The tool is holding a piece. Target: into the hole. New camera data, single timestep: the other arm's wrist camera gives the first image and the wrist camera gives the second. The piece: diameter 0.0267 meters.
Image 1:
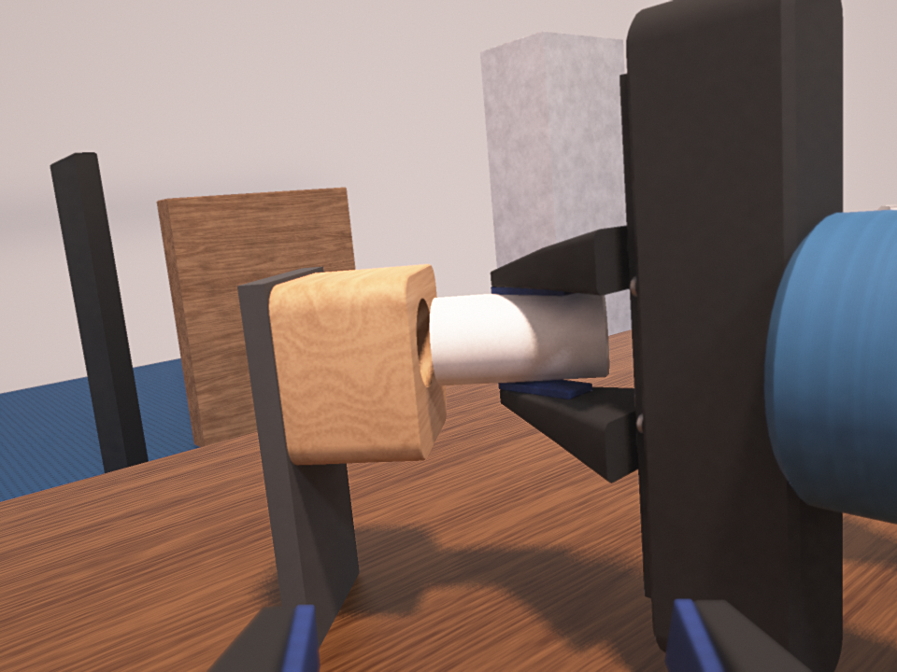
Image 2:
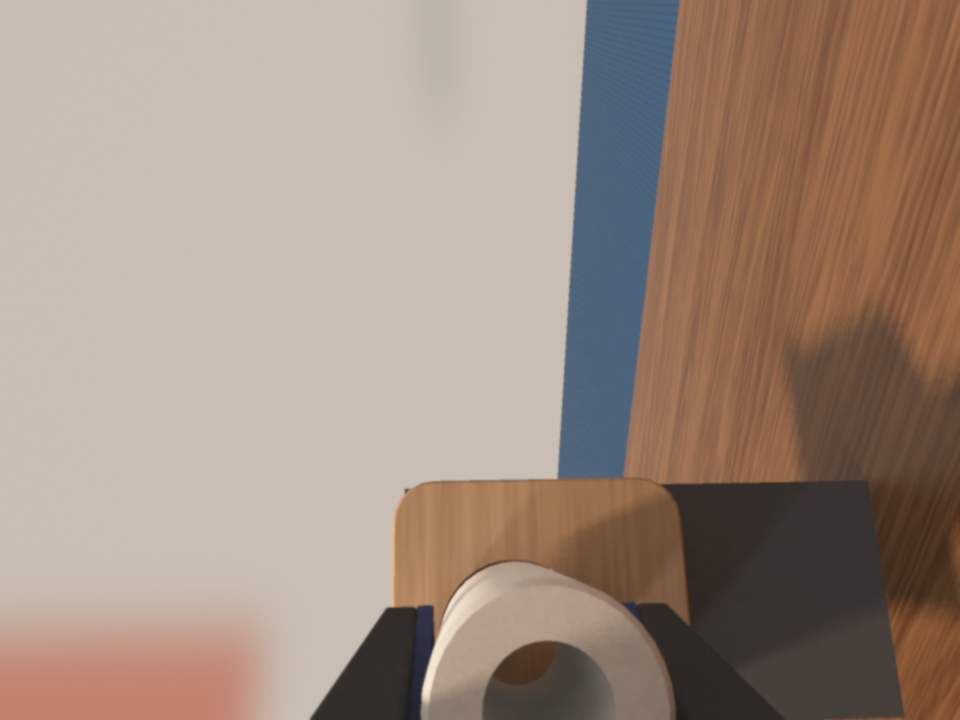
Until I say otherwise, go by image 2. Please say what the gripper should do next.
It's lined up and straight, so push it straight in.
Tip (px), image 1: [438, 342]
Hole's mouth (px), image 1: [425, 342]
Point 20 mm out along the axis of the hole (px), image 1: [491, 338]
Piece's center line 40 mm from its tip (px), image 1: [571, 333]
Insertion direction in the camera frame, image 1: [-0.98, 0.06, 0.17]
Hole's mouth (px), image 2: [515, 638]
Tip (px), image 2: [516, 641]
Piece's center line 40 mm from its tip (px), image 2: [540, 691]
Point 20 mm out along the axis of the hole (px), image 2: [524, 657]
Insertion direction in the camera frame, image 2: [-0.01, 0.25, 0.97]
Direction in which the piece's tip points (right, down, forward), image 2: [-0.01, 0.25, 0.97]
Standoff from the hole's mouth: 3.9 mm
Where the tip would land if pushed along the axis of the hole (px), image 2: [515, 638]
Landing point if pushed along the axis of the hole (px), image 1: [425, 342]
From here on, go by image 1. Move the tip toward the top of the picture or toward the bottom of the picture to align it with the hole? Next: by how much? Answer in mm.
0.0 mm
